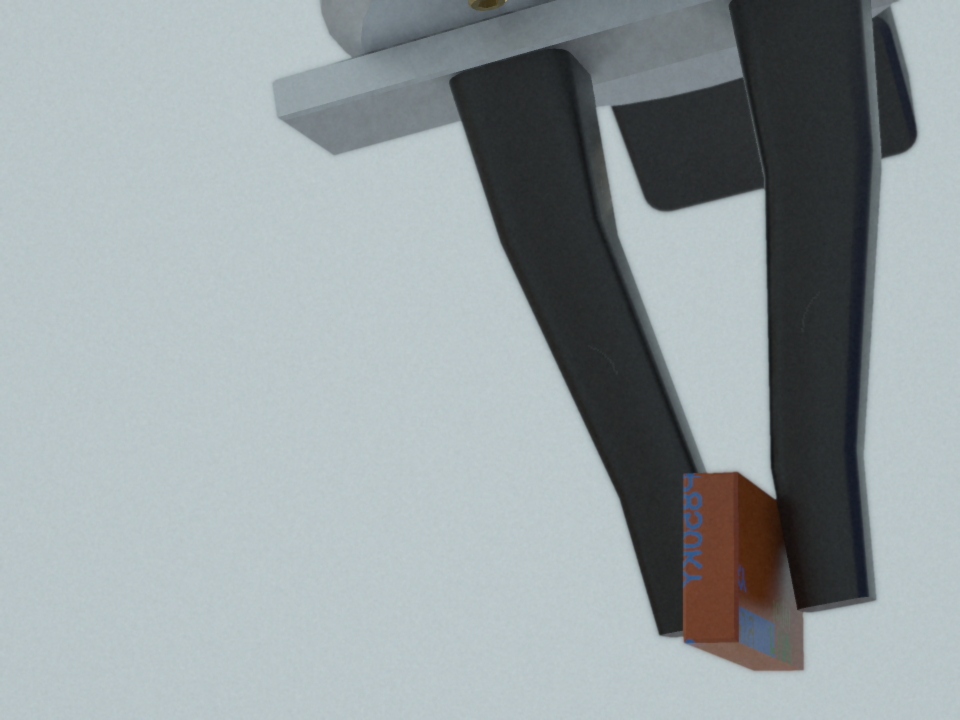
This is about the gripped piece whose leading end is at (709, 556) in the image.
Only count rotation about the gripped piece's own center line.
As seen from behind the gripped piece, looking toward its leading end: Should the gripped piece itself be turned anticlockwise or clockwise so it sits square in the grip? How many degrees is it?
10 deg clockwise
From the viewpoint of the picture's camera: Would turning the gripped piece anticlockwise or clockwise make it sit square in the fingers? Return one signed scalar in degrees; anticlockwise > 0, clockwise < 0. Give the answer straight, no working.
10
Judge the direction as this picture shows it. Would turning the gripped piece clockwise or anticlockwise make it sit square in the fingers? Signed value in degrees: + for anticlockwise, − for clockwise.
10
